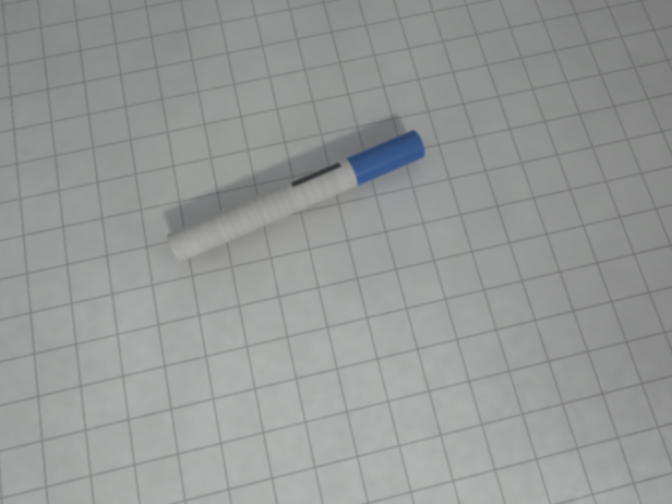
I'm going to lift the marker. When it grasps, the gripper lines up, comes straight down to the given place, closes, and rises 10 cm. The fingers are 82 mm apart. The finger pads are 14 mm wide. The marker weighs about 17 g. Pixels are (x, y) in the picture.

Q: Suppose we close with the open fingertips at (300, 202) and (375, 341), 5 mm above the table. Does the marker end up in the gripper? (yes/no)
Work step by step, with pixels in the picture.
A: Way in: a finger hits the marker at (283, 196).
Answer: no
